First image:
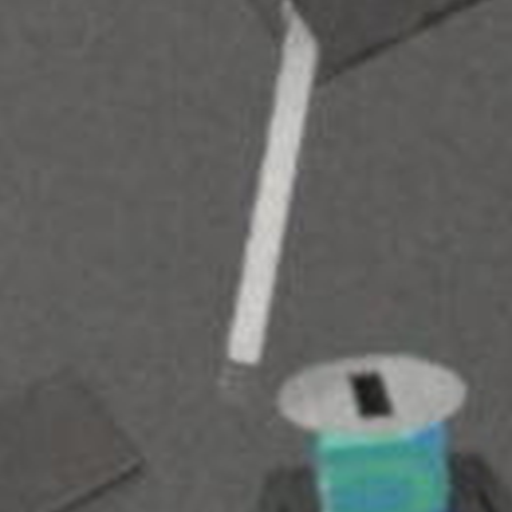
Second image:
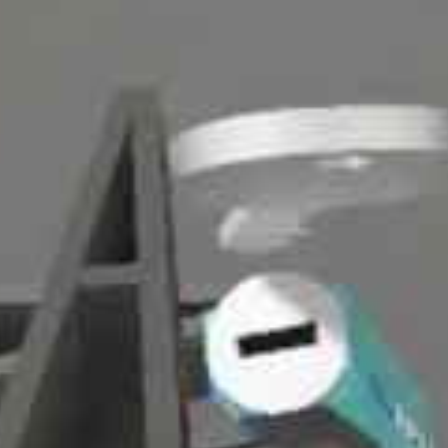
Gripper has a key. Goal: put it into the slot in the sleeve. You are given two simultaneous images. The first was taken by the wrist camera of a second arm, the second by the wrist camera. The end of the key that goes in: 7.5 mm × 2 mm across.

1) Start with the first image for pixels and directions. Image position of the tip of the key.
(233, 401)
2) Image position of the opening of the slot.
(370, 395)
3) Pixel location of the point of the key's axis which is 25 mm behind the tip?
(297, 63)
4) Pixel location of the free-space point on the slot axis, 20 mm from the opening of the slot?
(355, 131)
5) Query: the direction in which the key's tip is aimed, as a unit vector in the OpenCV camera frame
[-0.18, 0.98, 0.02]
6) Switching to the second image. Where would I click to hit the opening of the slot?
(276, 340)
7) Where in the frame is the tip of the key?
(256, 241)
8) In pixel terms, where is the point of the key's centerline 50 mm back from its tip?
(349, 132)
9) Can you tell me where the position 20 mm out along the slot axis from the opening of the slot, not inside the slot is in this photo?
(208, 262)
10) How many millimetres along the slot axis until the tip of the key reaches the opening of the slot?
0.8 mm
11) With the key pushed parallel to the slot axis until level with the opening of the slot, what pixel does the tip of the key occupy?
(258, 244)
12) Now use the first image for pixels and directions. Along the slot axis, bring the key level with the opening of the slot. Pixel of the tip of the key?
(234, 411)
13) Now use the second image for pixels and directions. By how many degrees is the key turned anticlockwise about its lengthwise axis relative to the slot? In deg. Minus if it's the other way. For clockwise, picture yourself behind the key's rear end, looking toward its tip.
-3
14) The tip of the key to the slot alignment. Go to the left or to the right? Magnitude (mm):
right, 0.8 mm
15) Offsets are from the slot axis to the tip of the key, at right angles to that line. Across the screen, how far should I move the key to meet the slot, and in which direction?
0.8 mm to the right
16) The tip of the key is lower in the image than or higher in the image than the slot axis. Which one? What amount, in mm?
higher, 9.9 mm
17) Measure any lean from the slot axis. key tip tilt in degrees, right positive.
-23
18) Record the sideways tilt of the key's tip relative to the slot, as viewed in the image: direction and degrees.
Left, 23°
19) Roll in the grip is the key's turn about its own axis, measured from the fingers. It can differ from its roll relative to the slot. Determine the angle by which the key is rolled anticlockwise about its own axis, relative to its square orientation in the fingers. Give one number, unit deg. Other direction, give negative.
-1
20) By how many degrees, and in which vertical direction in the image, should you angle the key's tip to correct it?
16° down
